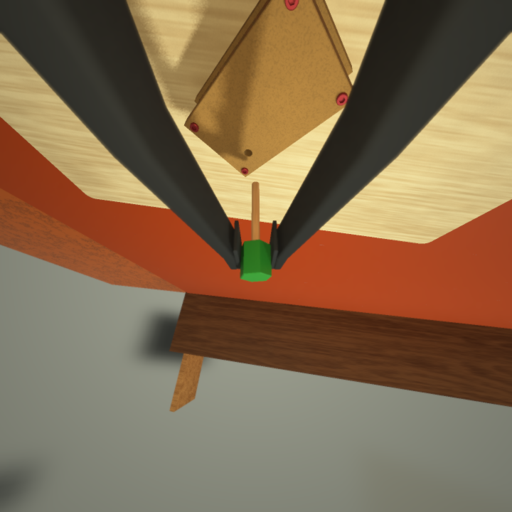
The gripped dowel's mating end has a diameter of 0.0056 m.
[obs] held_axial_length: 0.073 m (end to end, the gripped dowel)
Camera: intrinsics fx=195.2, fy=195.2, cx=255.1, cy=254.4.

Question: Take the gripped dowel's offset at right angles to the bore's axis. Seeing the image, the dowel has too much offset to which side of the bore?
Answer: The right
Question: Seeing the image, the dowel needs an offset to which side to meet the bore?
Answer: The left
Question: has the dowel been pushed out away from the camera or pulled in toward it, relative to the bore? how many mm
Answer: pushed out away from the camera, 6.4 mm
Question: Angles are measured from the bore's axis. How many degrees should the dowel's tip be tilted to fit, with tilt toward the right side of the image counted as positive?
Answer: 8°
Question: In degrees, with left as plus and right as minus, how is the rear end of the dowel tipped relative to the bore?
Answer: -8°
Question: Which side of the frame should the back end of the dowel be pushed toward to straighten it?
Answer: Left
